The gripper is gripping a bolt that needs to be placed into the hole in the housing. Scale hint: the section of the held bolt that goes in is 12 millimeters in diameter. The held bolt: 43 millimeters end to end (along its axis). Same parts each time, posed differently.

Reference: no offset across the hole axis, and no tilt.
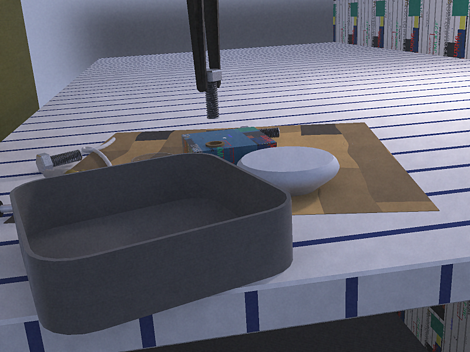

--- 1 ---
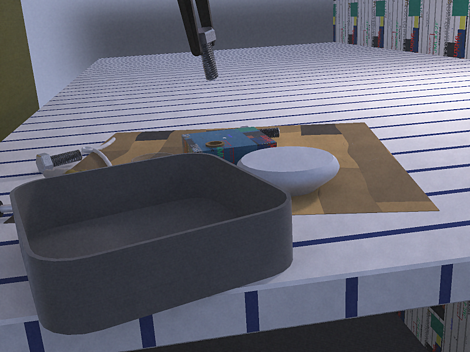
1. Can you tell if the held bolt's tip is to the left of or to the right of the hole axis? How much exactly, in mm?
1.7 mm right
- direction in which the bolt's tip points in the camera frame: [0.18, 0.84, 0.51]

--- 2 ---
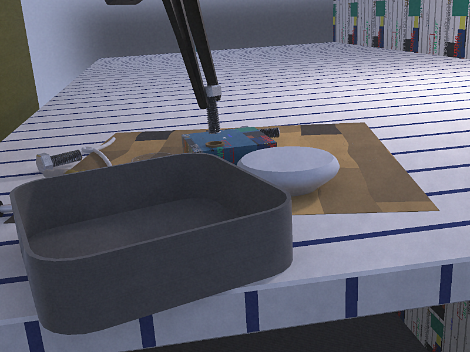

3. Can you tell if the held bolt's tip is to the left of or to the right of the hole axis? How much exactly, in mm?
0.4 mm right
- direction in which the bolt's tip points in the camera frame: [0.10, 0.97, 0.20]

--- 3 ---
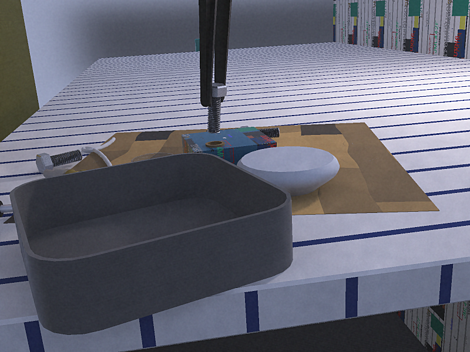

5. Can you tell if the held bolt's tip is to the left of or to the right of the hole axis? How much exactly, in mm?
0.5 mm left
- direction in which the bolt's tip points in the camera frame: [-0.04, 0.93, 0.35]

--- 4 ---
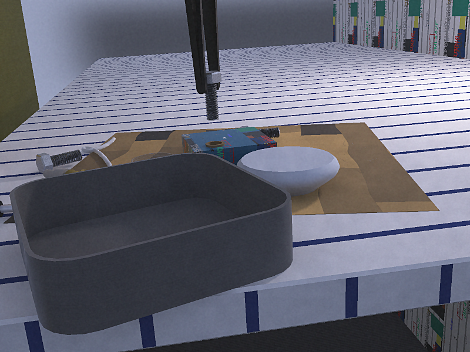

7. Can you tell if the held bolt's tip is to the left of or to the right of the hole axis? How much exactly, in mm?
0.3 mm left
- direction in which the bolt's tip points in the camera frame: [0.06, 0.95, 0.31]

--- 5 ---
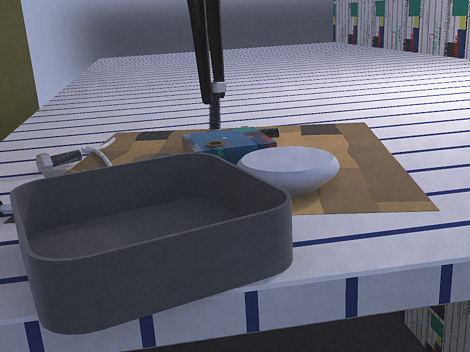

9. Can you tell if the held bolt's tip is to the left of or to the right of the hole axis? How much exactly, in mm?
0.9 mm right
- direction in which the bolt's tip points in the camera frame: [0.00, 0.98, 0.19]

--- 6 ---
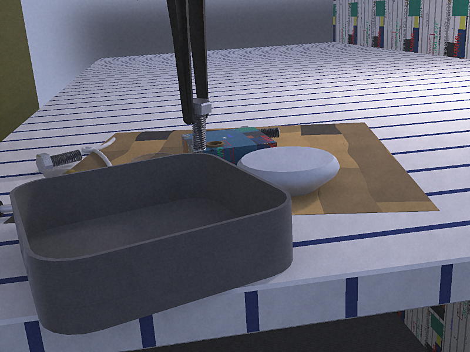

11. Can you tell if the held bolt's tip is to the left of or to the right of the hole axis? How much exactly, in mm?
14.4 mm left
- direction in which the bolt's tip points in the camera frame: [-0.03, 0.91, 0.41]
